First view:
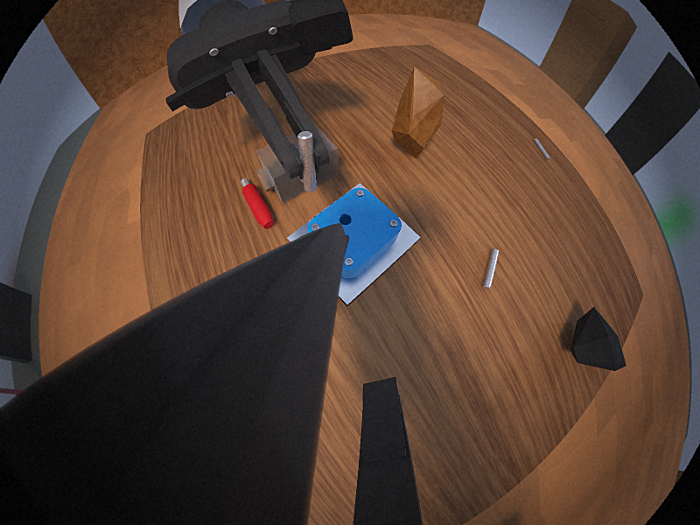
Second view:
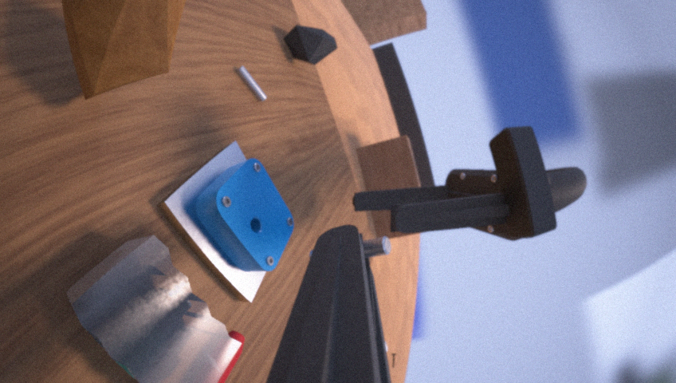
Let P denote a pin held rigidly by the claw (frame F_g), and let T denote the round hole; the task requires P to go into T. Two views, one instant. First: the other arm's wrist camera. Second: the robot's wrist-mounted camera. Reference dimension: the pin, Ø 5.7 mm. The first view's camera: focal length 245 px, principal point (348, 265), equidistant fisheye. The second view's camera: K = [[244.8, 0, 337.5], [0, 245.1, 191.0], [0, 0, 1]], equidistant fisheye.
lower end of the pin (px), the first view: (310, 188)
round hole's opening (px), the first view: (345, 219)
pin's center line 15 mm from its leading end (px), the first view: (307, 163)
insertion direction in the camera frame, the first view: [-0.01, 0.32, 0.95]
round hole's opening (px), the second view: (256, 225)
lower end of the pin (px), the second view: (313, 257)
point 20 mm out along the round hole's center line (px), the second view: (294, 217)
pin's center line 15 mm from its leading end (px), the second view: (347, 252)
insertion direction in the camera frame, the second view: [-0.91, 0.21, 0.37]
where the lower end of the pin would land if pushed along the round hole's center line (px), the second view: (259, 261)
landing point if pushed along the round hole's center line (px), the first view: (316, 217)
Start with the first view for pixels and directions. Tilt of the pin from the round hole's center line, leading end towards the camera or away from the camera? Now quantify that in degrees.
9.7° towards
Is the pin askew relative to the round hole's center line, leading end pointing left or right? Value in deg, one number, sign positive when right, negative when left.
-3.0
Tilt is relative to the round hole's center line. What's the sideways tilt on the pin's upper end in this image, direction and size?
Right, 3.0°
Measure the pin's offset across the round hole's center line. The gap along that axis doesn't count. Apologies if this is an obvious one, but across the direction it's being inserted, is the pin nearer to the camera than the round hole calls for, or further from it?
further
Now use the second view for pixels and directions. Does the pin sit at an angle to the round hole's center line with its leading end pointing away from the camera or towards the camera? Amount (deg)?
10.0° away
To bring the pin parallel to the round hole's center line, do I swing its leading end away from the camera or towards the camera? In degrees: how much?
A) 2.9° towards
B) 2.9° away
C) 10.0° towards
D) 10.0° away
C
